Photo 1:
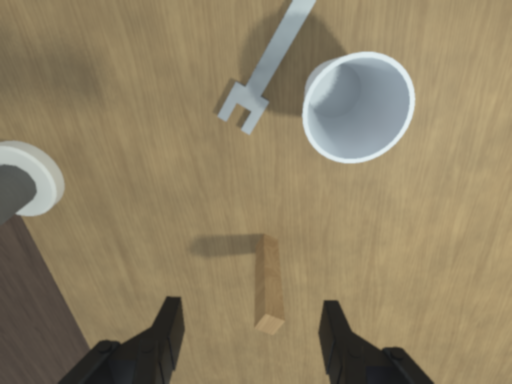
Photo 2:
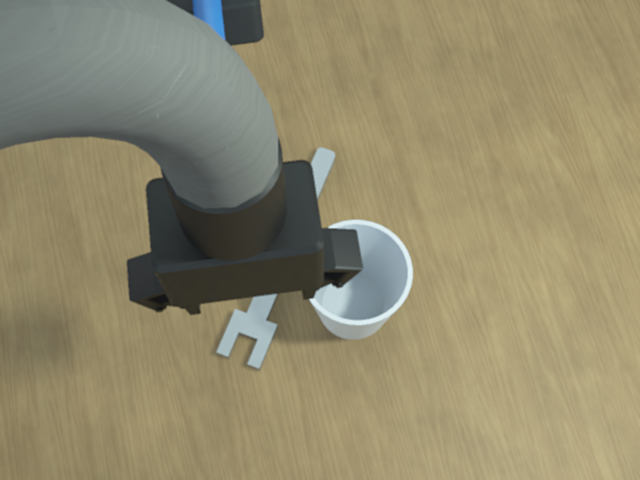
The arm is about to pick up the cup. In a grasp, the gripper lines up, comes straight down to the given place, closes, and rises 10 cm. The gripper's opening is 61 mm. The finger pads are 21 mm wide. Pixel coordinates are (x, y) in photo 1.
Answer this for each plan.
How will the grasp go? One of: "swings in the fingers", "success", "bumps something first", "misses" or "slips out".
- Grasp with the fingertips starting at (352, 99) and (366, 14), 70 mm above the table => success
